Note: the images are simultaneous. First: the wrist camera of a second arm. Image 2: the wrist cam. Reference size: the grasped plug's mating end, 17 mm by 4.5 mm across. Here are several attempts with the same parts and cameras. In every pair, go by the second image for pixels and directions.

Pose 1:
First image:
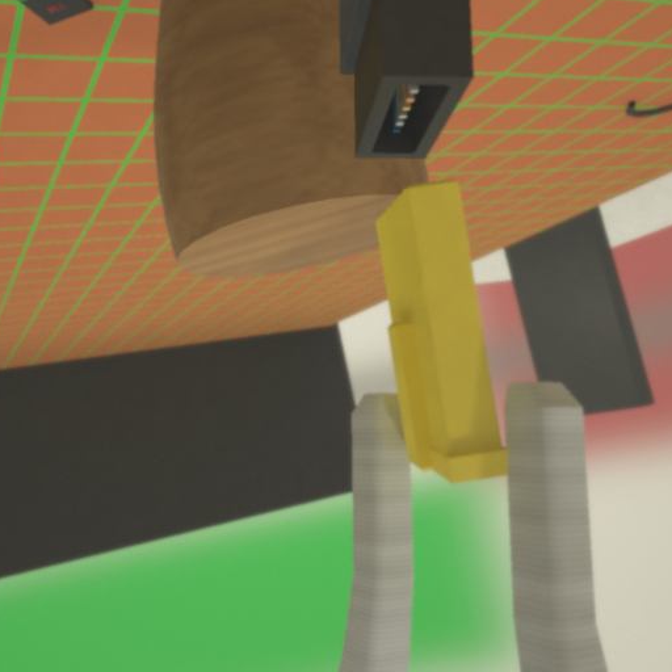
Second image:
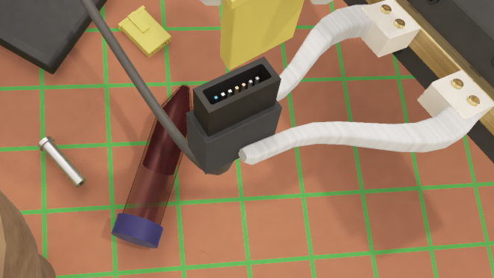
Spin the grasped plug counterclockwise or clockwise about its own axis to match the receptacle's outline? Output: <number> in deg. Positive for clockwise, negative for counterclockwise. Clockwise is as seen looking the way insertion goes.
0

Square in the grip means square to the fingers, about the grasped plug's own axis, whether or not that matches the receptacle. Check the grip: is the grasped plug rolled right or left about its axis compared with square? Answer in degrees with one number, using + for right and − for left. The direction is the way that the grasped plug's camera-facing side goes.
28

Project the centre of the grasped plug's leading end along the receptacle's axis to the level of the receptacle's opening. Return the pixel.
(251, 74)

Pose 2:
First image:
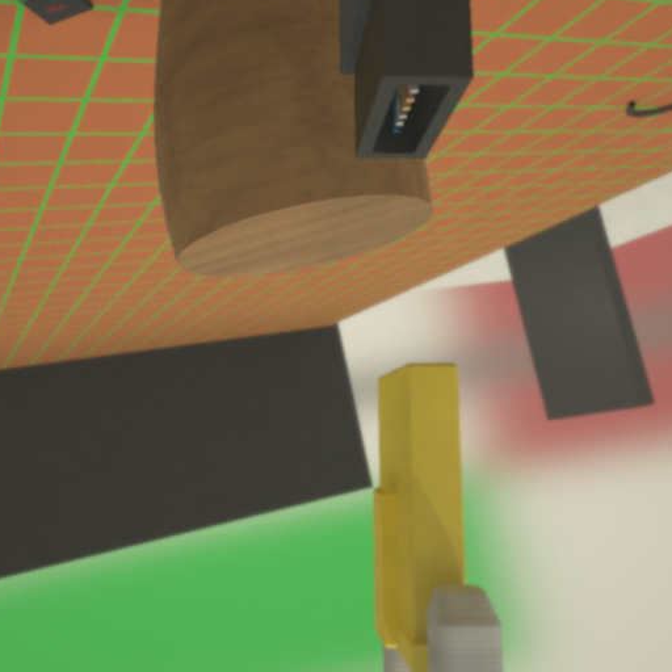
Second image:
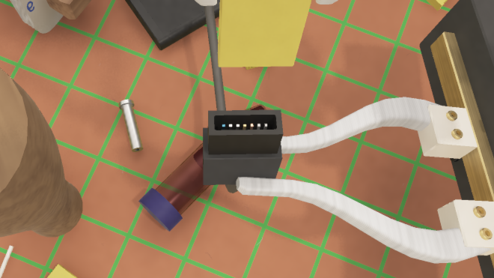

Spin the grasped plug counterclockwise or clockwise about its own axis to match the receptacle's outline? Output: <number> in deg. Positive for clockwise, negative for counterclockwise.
0

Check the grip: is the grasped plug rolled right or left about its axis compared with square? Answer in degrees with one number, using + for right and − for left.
0

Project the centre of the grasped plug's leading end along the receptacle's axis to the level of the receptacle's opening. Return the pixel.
(245, 122)
